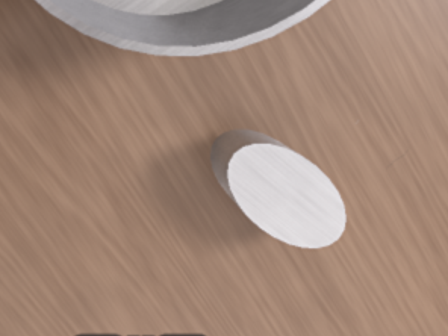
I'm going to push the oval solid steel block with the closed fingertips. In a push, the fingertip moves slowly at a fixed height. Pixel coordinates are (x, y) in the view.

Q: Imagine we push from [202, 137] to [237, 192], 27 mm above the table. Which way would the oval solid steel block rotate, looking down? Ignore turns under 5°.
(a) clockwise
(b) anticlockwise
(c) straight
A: b
